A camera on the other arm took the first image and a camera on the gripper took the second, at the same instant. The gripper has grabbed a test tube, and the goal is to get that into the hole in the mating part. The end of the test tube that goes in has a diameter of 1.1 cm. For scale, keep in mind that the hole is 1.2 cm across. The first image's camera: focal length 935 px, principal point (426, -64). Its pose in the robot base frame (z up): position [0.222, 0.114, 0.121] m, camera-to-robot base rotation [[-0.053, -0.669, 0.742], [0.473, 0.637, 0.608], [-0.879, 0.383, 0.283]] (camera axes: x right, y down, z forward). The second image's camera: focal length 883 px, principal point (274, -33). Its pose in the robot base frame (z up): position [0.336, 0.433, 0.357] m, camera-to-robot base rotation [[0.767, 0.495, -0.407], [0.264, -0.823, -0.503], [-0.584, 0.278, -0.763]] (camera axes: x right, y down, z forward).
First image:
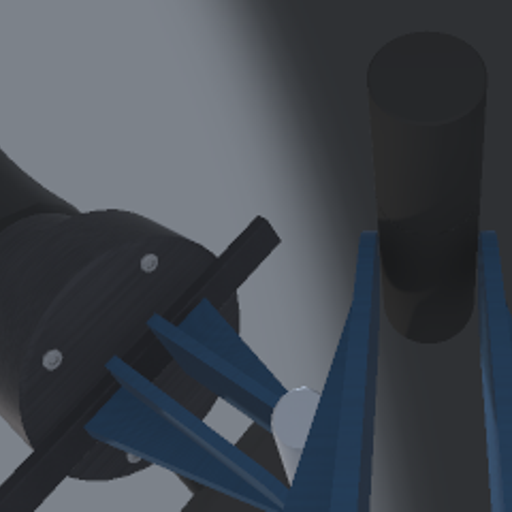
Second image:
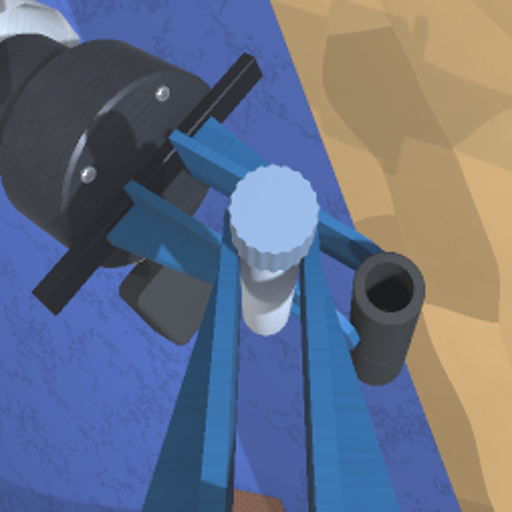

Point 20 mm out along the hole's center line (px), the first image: (429, 345)
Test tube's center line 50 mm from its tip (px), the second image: (269, 261)
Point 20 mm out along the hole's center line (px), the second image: (394, 259)
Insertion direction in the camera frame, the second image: [0.04, 0.60, 0.80]

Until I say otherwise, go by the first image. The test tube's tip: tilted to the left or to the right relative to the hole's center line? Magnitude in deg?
Right, 1.3 degrees

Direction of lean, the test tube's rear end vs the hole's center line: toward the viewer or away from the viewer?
Away

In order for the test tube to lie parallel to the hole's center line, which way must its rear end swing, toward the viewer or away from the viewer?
Toward
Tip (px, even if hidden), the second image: (265, 310)
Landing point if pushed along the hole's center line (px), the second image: (267, 317)

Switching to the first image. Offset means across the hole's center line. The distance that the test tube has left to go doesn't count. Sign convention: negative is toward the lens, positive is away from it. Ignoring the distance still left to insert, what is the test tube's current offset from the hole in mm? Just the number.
-15.8

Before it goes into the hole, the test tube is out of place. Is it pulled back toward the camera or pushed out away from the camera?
Pulled back
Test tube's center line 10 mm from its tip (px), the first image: (304, 432)
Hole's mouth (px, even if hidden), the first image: (428, 299)
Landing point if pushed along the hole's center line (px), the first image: (298, 405)
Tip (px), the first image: (301, 418)
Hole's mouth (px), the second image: (389, 286)
